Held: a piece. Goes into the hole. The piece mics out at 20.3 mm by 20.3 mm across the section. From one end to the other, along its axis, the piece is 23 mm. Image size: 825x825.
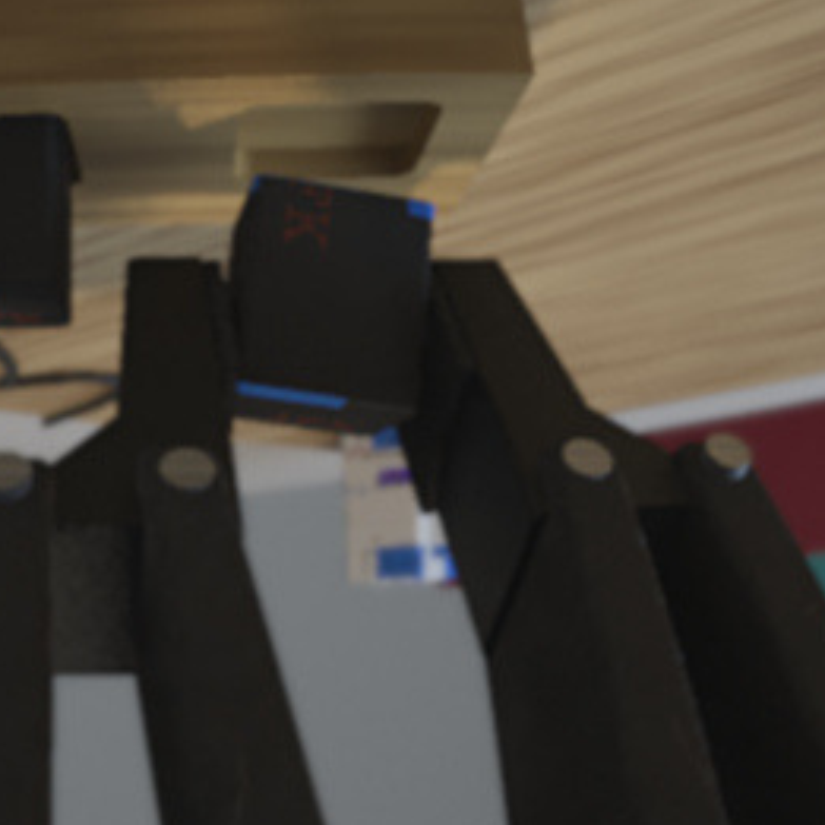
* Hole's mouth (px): (333, 143)
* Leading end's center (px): (328, 215)
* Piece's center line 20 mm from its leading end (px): (310, 385)
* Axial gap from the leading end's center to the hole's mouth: 9.4 mm
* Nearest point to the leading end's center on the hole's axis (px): (339, 217)
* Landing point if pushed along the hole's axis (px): (322, 140)

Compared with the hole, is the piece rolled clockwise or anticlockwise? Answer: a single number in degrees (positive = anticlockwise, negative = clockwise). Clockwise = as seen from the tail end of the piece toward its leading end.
-6

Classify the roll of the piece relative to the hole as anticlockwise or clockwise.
Clockwise

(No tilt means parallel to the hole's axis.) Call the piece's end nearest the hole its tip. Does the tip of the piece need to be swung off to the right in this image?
No.

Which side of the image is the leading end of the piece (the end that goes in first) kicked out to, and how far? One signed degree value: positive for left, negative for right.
-9°

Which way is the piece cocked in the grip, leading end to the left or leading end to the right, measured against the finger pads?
Right

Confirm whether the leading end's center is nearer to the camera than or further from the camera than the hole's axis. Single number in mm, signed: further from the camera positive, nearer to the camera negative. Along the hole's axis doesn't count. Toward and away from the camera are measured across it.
-1.0

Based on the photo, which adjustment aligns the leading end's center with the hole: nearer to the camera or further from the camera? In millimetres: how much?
Further, 1.0 mm

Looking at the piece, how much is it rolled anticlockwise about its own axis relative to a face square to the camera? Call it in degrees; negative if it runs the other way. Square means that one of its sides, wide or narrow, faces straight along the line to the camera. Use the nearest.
-10
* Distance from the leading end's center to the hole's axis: 1.7 mm
